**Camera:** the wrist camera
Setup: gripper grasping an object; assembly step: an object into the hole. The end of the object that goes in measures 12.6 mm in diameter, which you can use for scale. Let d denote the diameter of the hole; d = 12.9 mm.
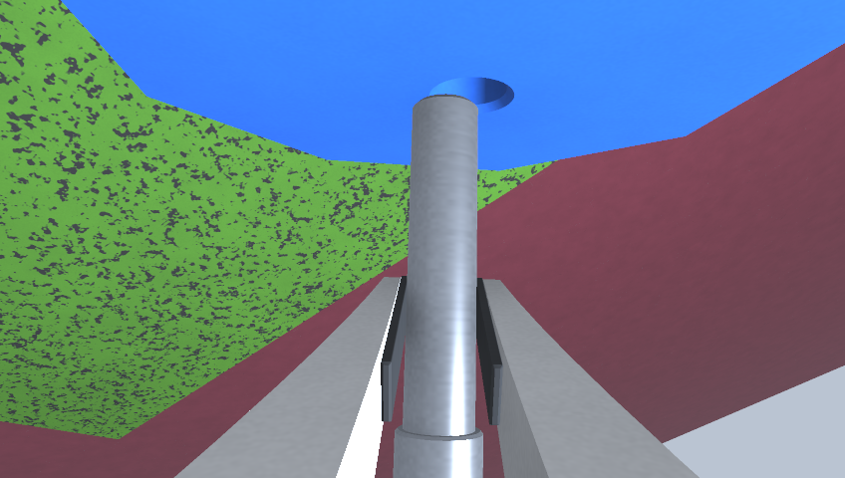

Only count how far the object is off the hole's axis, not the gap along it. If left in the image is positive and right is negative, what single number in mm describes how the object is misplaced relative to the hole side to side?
+4.9 mm
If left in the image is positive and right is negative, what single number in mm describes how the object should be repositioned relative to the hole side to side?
-4.9 mm
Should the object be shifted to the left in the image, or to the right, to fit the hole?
It should be shifted to the right.
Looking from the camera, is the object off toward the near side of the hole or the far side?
Far side
